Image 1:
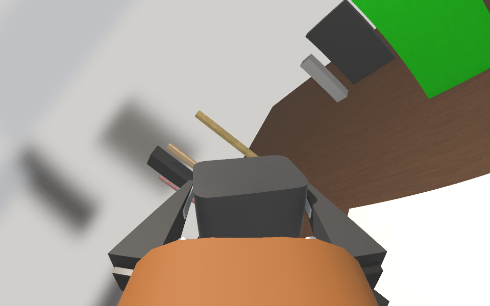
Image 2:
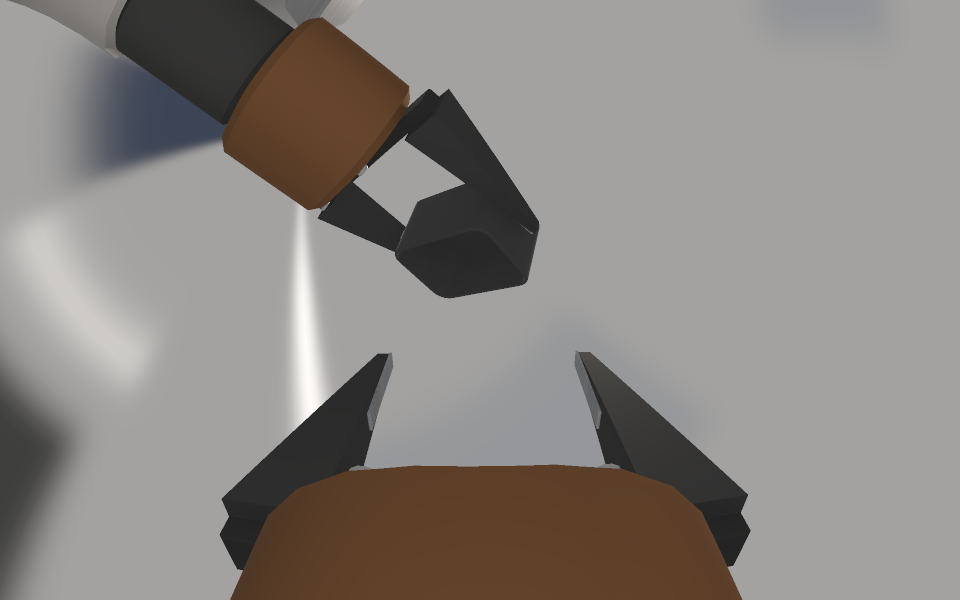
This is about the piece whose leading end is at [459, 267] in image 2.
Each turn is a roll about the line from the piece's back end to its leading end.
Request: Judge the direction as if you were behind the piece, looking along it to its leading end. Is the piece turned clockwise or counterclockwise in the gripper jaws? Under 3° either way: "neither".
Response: counterclockwise
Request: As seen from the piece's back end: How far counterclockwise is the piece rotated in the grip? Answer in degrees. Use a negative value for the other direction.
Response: 11
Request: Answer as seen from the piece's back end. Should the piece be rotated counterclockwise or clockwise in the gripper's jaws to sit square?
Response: clockwise
